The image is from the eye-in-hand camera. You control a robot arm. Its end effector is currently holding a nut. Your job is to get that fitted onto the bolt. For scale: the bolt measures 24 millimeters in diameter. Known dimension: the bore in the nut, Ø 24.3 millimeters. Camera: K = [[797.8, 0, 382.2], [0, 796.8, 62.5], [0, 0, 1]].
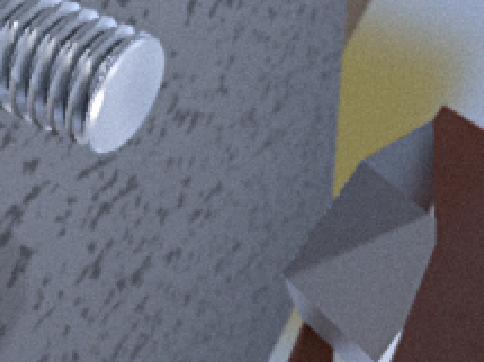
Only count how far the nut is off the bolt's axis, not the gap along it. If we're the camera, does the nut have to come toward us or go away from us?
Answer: toward us
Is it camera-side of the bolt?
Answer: No.
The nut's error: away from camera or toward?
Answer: Away from the camera.
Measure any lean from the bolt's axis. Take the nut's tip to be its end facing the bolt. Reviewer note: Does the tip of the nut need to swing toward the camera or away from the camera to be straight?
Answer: The tip needs to swing 13° toward the camera.
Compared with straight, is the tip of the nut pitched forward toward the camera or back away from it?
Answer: The tip is pitched back away from the camera.
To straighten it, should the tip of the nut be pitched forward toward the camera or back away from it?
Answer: The tip should be pitched forward toward the camera.
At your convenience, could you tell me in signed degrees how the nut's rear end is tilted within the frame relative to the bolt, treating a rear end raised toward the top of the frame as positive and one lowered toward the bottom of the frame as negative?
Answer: -15°
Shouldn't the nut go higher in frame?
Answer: Yes
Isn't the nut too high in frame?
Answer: No
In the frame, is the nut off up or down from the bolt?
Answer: down
